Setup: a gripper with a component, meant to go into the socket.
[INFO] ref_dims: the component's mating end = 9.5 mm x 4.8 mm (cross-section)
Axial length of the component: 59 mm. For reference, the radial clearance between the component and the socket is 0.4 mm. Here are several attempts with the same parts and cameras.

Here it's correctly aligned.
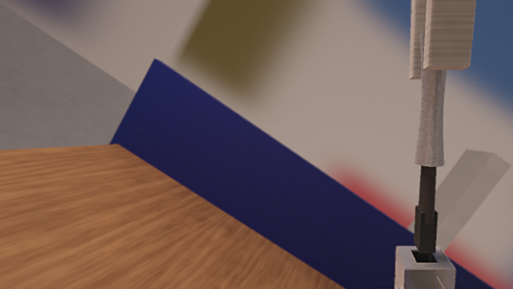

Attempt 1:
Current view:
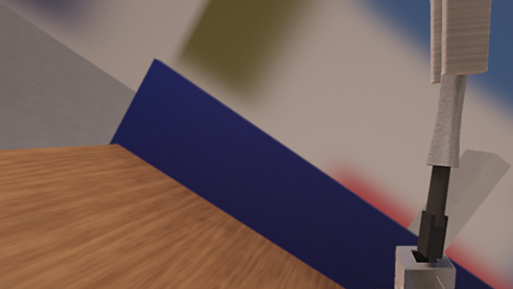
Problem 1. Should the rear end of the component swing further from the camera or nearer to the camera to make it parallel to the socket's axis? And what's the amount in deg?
Nearer, 7°
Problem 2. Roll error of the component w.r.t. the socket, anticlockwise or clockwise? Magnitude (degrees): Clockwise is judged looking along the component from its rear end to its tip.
Anticlockwise, 5°
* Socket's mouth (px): (423, 256)

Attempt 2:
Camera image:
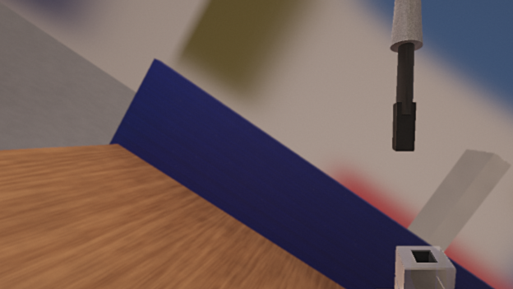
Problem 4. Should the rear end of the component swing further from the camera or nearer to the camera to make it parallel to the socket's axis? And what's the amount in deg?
0°
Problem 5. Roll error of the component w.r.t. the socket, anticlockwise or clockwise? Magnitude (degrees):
0°
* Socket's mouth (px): (423, 256)

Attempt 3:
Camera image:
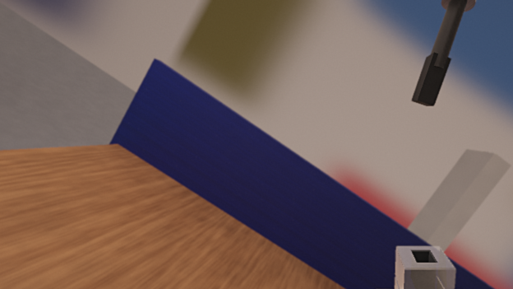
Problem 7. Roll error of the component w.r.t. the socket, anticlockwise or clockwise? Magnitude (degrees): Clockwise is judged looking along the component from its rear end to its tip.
Anticlockwise, 1°
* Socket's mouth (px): (423, 256)

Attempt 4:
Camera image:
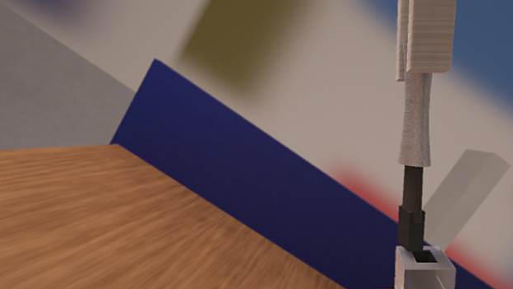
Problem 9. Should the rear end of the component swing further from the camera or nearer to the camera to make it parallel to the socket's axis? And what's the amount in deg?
0°
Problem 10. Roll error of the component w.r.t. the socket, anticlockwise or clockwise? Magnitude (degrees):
Anticlockwise, 12°
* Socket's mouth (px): (423, 256)

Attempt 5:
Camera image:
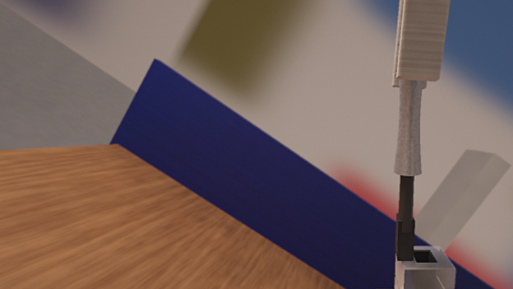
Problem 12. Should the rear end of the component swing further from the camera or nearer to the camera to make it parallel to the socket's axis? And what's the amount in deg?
0°
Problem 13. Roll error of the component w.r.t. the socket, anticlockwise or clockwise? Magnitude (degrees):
Clockwise, 4°
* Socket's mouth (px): (423, 256)

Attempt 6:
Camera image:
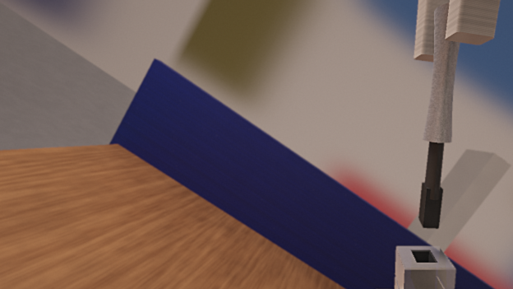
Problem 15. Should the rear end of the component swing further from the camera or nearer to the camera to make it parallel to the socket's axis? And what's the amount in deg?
Further, 2°
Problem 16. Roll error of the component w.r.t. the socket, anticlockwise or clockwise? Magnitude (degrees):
Clockwise, 2°
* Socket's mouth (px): (423, 256)

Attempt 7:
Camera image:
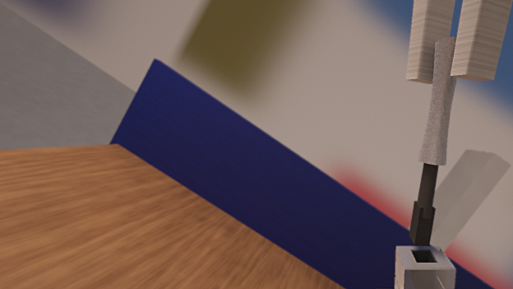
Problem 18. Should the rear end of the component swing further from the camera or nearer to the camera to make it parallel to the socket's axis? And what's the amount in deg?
Nearer, 1°
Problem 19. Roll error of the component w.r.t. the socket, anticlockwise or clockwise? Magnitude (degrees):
Anticlockwise, 1°
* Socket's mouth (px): (423, 256)
